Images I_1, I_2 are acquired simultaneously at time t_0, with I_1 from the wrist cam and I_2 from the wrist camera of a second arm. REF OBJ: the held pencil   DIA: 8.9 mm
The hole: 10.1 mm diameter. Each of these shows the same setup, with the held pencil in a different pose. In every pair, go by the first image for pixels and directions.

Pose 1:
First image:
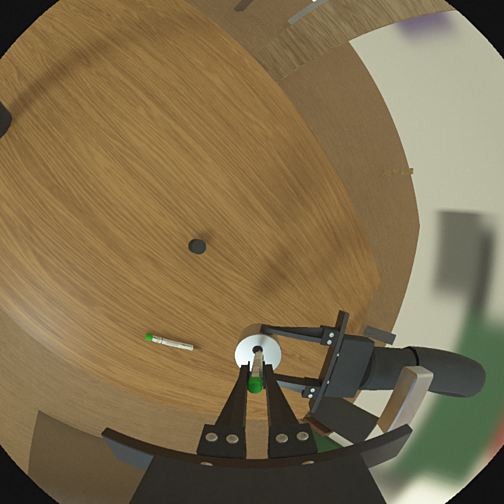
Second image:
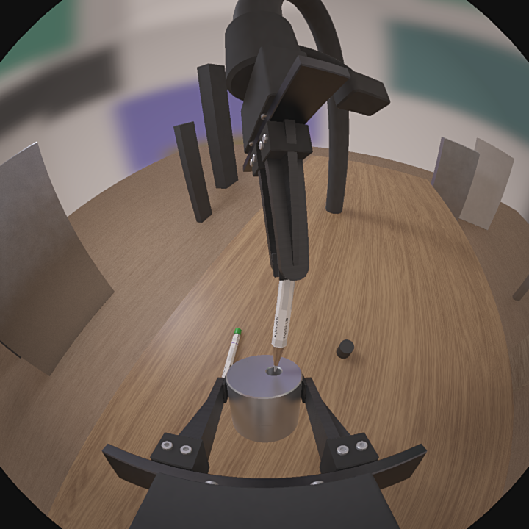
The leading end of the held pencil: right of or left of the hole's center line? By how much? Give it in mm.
2.0 mm right
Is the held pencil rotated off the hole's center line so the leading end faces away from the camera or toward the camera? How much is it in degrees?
8 deg away
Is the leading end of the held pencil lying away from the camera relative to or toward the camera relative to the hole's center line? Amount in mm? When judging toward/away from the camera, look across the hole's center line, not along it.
0.1 mm toward
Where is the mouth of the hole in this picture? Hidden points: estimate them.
(257, 350)

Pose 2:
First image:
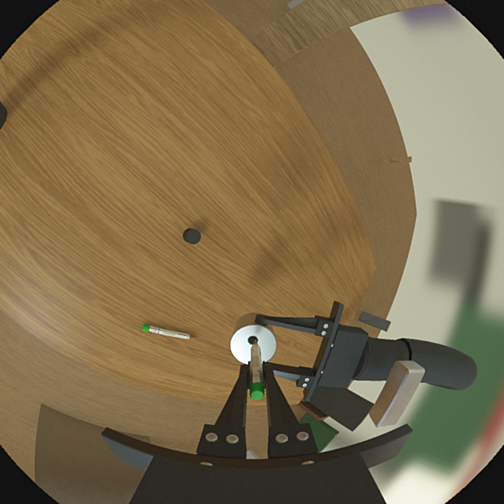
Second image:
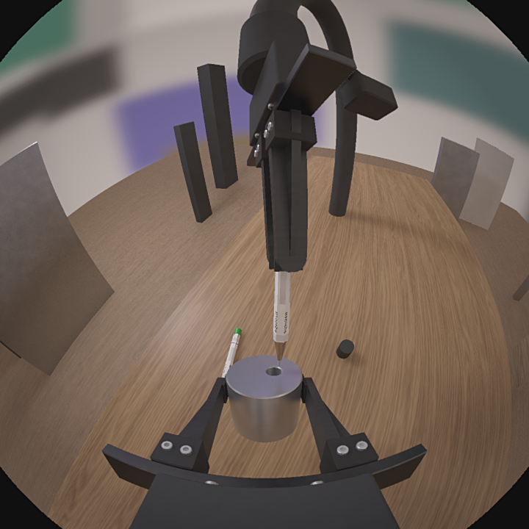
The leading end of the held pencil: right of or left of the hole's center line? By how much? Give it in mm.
2.6 mm right
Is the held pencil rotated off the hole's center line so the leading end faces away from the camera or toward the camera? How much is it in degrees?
2 deg away
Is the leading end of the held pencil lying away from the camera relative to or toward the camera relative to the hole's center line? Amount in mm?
2.7 mm toward
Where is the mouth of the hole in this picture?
(252, 340)

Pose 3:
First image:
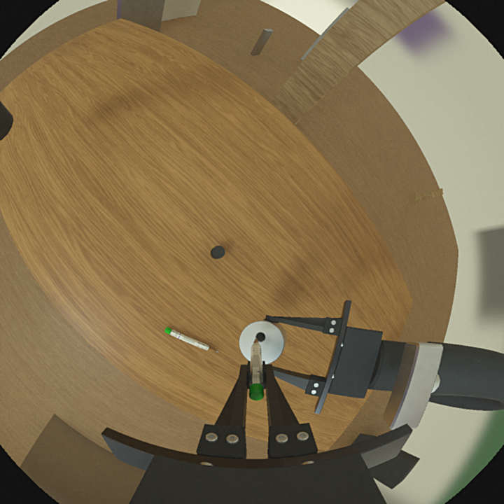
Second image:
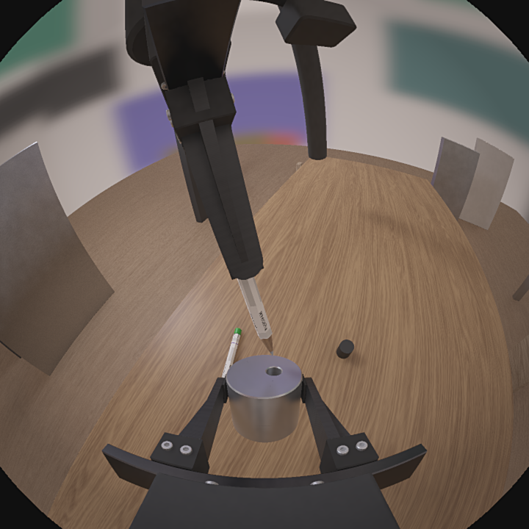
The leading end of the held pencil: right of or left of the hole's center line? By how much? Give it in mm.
2.3 mm left
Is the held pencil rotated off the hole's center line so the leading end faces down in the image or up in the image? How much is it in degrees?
17 deg up
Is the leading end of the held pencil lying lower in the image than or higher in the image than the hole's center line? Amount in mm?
0.1 mm lower
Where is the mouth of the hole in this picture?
(260, 337)

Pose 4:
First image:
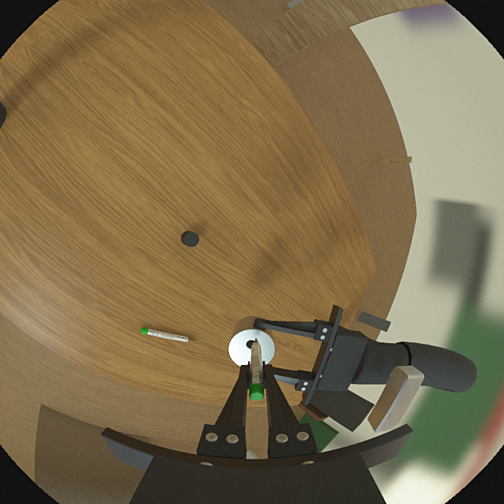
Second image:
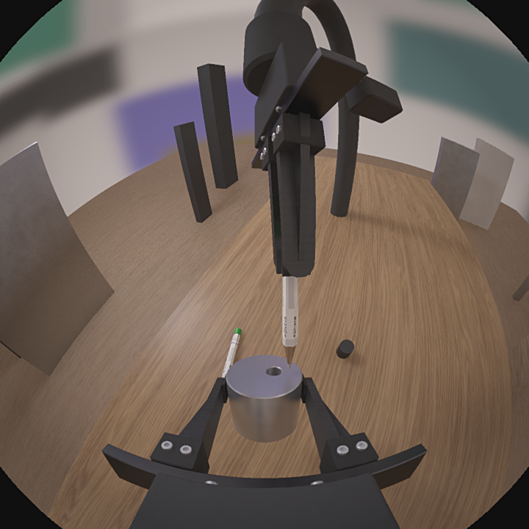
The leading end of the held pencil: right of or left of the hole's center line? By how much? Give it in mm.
4.7 mm right
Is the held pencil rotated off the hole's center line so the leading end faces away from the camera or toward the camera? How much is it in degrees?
0 deg
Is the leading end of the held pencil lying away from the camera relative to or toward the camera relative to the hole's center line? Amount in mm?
8.7 mm toward
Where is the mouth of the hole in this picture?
(251, 344)

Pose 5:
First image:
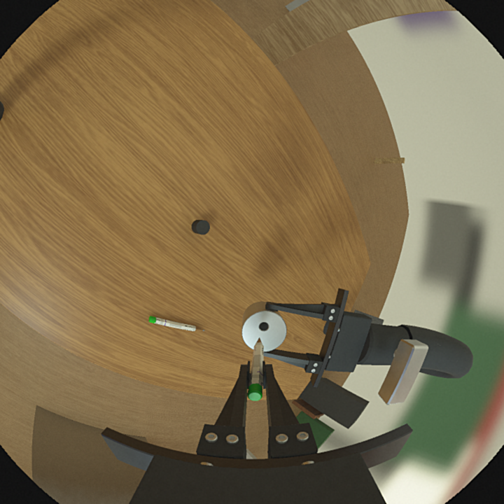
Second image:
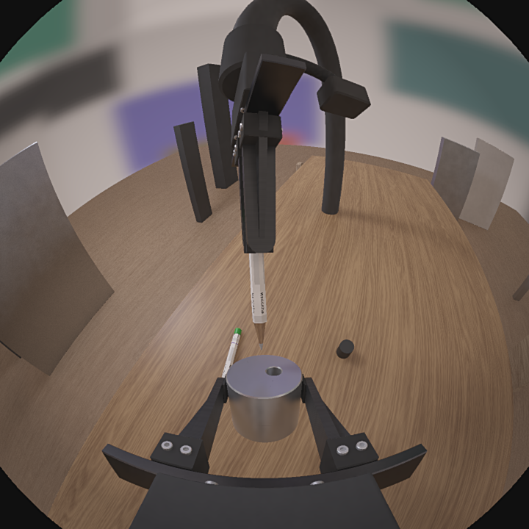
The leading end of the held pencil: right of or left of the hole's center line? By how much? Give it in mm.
6.7 mm left
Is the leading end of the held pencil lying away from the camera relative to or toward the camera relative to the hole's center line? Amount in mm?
5.5 mm away
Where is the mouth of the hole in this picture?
(263, 326)

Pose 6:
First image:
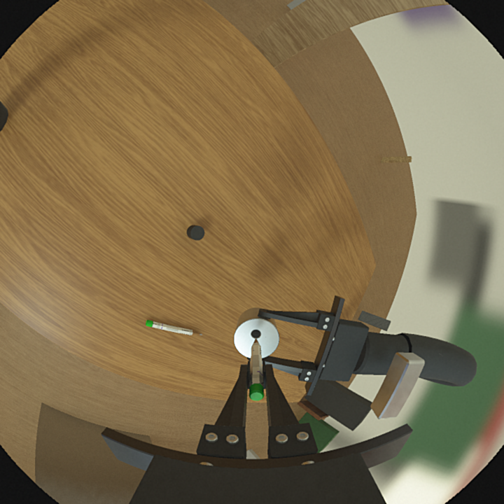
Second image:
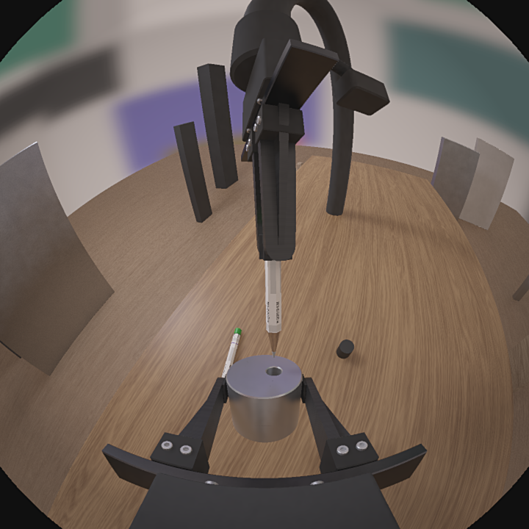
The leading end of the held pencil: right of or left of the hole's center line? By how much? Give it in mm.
0.0 mm
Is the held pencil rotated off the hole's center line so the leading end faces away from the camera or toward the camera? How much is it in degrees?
0 deg
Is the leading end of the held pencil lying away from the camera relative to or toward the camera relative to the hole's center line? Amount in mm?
0.0 mm
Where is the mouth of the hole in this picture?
(255, 334)
